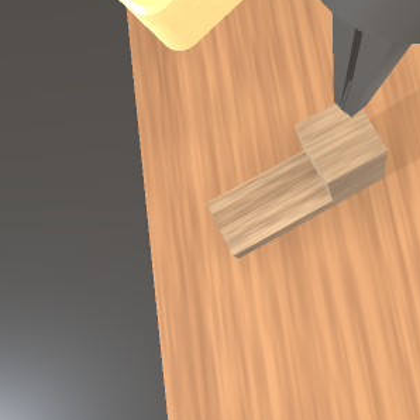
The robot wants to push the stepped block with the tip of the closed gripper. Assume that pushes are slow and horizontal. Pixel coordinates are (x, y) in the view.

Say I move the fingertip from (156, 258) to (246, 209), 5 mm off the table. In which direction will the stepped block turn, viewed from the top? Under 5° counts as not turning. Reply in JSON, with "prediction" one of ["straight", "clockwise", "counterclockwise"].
{"prediction": "straight"}
